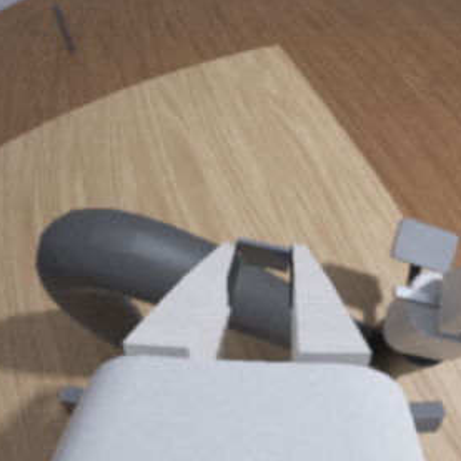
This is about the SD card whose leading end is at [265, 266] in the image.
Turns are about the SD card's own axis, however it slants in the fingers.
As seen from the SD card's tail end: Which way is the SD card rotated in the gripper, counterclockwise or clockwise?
clockwise
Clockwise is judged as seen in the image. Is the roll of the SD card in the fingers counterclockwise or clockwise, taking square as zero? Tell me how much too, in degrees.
11 degrees clockwise
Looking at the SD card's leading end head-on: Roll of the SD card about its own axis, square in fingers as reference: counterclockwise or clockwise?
counterclockwise
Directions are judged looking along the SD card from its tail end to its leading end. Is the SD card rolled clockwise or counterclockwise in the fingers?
clockwise
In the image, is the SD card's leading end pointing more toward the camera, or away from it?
away
